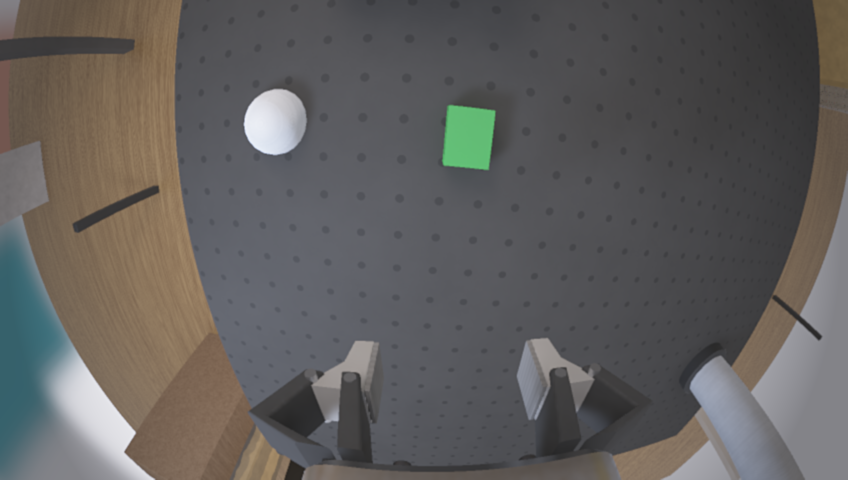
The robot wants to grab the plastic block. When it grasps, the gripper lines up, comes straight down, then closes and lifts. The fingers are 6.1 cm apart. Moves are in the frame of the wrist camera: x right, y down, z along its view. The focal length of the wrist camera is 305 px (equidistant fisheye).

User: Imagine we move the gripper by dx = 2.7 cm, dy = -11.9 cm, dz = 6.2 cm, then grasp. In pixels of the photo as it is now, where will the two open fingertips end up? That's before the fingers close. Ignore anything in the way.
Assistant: (437, 135) and (529, 138)

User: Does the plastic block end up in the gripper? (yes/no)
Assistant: yes

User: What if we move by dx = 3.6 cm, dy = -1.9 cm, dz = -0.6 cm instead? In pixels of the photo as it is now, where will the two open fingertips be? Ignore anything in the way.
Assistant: (468, 322) and (601, 314)

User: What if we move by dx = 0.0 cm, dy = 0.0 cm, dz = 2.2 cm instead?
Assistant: (387, 344) and (508, 343)
